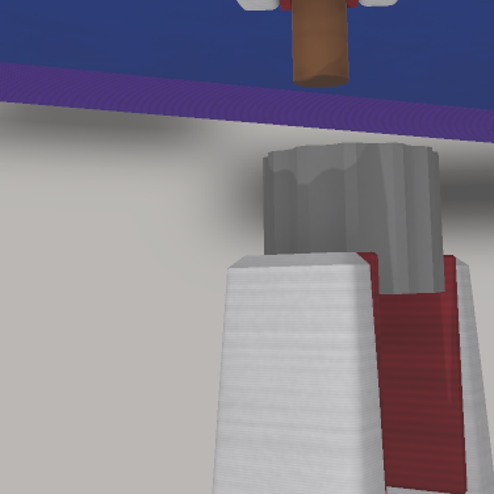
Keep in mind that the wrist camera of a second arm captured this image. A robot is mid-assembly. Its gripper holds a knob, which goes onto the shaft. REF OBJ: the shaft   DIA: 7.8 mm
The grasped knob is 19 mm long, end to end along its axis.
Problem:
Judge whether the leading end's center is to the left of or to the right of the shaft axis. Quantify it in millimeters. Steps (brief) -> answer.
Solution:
Leading end at (349, 155), shaft at (321, 81)
Gap along the axis ≈ 10.8 mm
Pushed straight on, it lands at (347, 78)
Its miss has a component of 26.2 px to the right
Scale that way ≈ 7.19 px/mm
Offset = 26.2 / 7.19 = 3.6 mm
Answer: right, 3.6 mm

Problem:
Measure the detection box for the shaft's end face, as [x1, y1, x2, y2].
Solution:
[293, 75, 349, 87]

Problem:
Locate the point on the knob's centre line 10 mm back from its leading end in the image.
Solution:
(352, 229)

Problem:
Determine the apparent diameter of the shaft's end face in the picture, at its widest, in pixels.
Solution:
56 px

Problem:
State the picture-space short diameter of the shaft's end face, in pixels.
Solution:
12 px

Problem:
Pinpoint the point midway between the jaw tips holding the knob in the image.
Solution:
(359, 256)

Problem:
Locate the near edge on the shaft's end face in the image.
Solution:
(320, 75)

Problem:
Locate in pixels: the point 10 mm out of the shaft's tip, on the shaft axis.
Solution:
(323, 152)

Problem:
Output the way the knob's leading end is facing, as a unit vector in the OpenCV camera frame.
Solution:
[-0.02, -0.99, 0.16]

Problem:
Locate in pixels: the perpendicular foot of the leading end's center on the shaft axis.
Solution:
(323, 158)

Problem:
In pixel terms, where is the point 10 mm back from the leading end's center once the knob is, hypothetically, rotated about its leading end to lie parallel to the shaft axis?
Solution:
(352, 229)

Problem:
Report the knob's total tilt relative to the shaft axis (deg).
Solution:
0 degrees
